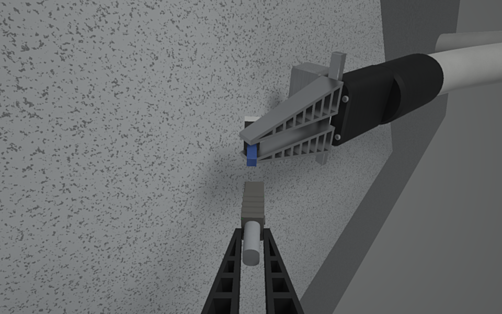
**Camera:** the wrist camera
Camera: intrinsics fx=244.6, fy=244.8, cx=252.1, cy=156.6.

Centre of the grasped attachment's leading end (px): (254, 188)
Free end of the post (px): (251, 162)
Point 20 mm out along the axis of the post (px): (251, 182)
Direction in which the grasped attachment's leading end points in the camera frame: [0.04, -0.54, 0.84]
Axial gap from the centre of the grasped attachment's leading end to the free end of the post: 19 mm
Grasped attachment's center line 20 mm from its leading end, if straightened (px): (254, 214)
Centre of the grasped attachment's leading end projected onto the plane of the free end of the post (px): (254, 168)

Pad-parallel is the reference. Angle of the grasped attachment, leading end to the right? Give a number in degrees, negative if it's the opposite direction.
+2.2

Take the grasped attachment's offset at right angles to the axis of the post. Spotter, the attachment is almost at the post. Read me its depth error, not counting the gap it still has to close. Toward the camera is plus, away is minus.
-5 mm

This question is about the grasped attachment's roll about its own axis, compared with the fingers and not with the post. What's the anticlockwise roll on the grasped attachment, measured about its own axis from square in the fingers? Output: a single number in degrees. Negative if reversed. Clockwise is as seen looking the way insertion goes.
0.0

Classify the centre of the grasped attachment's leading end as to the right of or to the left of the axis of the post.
Right

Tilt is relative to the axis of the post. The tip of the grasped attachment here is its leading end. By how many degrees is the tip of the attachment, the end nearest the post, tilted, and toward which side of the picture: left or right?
2.2° to the right

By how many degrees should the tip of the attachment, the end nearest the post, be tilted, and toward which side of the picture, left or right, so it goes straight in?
2.2° to the left

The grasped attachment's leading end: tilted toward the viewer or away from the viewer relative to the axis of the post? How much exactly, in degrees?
0.0 degrees
